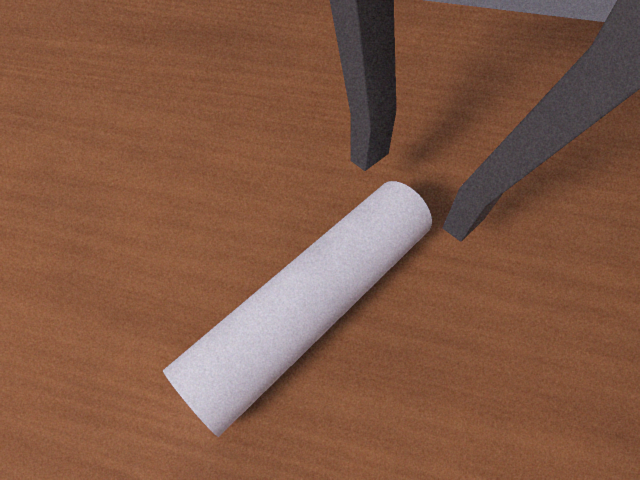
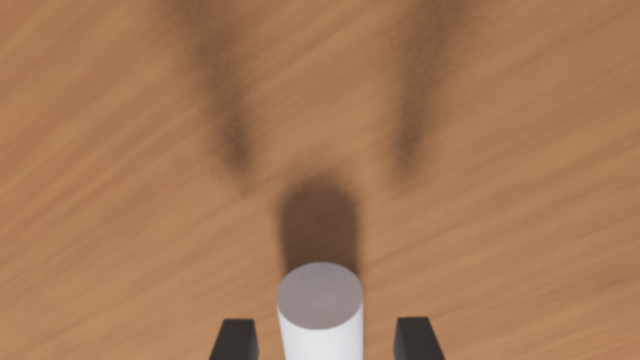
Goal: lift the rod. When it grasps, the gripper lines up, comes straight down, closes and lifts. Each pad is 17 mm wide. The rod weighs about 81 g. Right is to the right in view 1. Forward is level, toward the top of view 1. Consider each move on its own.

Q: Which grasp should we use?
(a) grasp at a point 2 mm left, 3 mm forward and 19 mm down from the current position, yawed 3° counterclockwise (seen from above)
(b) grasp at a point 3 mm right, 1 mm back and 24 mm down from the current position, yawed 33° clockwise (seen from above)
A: (a)

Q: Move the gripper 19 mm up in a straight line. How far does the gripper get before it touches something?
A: All the way

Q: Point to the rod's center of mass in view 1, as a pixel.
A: (312, 292)

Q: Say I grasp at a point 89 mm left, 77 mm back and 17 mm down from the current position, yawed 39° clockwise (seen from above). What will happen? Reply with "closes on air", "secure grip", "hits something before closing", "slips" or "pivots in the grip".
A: slips

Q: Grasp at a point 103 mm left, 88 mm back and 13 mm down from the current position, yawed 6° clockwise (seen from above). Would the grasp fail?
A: Yes.

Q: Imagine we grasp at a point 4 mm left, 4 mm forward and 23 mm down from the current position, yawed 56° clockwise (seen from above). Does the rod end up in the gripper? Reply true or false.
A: false

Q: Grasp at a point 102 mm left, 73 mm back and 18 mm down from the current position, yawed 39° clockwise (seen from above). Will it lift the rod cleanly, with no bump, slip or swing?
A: No

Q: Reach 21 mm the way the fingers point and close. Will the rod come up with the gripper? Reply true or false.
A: true

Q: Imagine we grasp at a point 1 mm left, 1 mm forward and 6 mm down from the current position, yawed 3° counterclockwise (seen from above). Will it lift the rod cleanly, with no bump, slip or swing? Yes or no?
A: No

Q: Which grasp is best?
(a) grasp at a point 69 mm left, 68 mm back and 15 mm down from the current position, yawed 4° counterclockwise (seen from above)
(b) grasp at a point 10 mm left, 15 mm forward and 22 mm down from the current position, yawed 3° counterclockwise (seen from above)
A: (a)
